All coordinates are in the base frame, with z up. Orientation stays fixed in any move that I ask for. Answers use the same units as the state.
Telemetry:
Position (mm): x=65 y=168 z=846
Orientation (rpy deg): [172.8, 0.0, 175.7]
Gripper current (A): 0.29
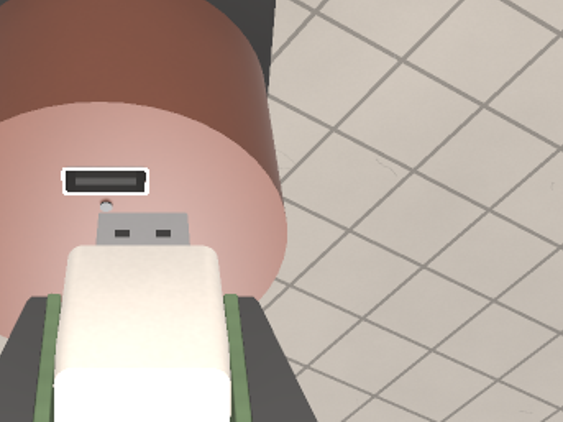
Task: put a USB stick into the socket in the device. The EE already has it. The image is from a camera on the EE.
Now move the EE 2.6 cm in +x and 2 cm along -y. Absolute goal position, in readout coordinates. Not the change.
x=91 y=148 z=846
